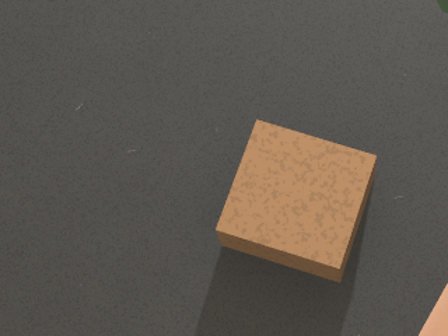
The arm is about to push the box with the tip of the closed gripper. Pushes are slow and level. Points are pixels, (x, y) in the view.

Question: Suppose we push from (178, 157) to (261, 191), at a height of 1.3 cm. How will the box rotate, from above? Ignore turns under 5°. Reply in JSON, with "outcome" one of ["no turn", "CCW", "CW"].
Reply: {"outcome": "no turn"}
